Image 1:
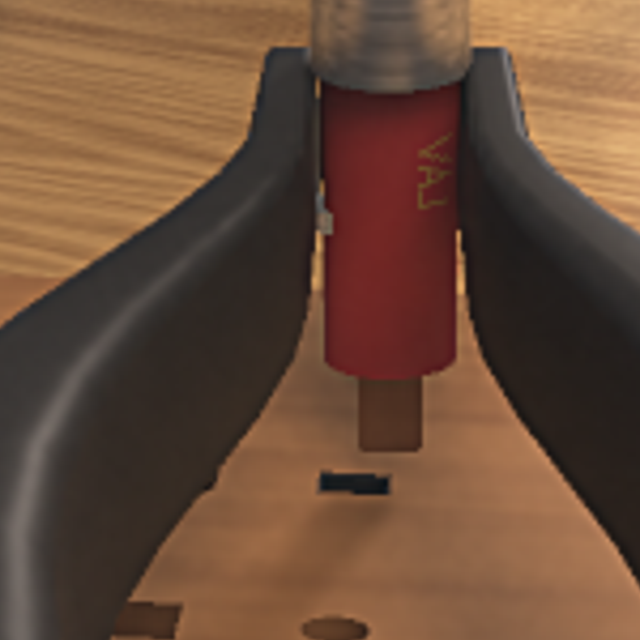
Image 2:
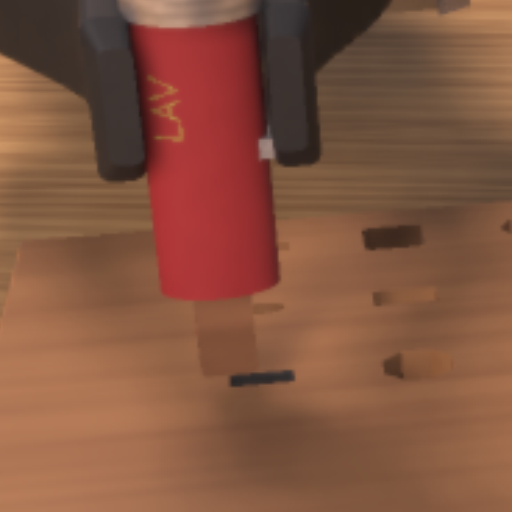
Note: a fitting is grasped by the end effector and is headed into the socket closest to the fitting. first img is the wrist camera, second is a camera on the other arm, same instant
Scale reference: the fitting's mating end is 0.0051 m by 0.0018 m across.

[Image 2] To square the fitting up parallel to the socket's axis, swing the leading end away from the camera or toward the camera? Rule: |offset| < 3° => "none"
none
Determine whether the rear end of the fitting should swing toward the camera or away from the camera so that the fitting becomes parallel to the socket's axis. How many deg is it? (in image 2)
Away, 1°
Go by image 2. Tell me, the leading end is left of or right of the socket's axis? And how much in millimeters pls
Left, 2.8 mm
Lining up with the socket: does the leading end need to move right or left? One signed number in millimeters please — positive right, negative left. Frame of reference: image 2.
2.8
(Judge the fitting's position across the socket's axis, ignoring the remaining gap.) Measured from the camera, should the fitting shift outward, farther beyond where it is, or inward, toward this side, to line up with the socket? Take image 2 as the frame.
Outward
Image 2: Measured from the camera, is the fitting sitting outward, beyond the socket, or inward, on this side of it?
Inward
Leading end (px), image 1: (390, 447)
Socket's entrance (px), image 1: (354, 483)
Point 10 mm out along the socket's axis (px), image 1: (354, 379)
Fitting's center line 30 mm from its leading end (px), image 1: (390, 109)
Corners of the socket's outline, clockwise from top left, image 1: (323, 474), (387, 477), (386, 493), (320, 489)
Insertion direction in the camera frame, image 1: [-0.01, 0.92, 0.38]
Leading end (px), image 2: (229, 370)
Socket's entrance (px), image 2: (262, 378)
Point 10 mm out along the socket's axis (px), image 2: (251, 278)
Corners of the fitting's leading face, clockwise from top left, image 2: (203, 369), (254, 364), (255, 371), (205, 377)
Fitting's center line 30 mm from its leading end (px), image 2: (196, 49)
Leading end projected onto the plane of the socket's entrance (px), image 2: (232, 391)
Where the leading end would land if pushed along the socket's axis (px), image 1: (389, 468)
